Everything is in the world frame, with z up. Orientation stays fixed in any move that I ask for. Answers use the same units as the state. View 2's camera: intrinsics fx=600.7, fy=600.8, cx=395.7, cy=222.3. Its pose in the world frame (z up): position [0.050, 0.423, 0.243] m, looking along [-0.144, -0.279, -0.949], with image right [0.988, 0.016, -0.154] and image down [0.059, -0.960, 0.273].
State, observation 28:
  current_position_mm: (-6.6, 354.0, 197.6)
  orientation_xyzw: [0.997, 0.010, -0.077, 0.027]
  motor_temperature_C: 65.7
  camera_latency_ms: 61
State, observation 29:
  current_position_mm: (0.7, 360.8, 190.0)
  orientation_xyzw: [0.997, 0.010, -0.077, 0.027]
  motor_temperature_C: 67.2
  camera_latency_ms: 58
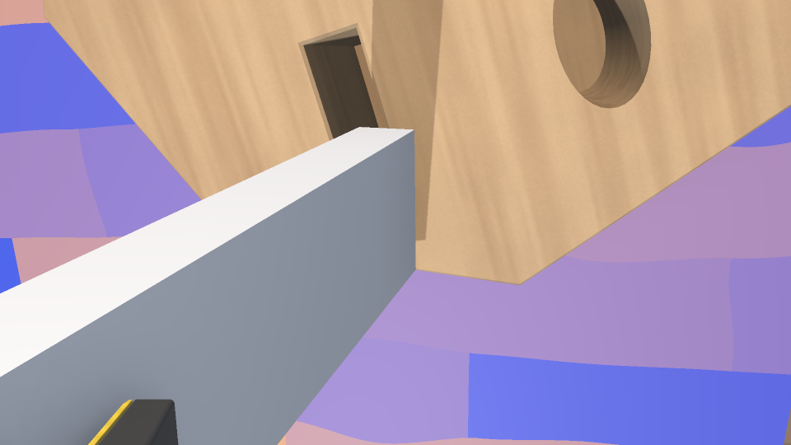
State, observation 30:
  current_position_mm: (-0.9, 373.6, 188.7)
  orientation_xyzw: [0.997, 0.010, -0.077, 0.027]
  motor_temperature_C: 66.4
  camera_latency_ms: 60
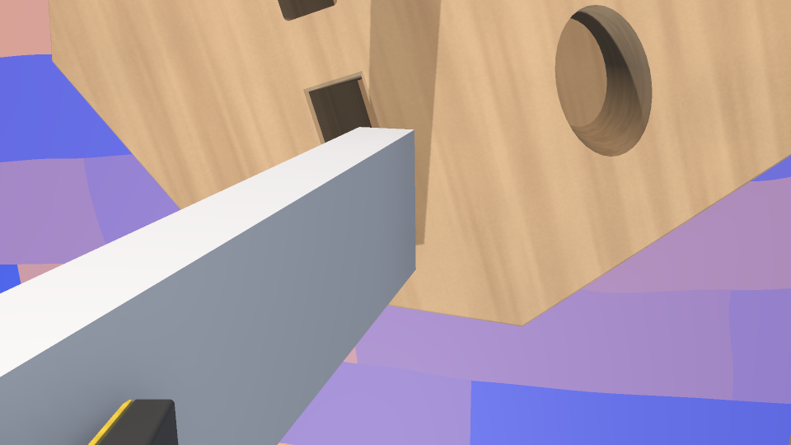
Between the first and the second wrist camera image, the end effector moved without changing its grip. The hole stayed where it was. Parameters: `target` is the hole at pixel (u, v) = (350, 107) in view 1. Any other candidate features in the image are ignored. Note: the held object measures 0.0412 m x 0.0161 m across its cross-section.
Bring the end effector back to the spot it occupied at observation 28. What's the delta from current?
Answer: (-5.7, -19.6, 8.9)
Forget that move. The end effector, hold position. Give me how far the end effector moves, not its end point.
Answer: (0.0, 0.0, 0.0)
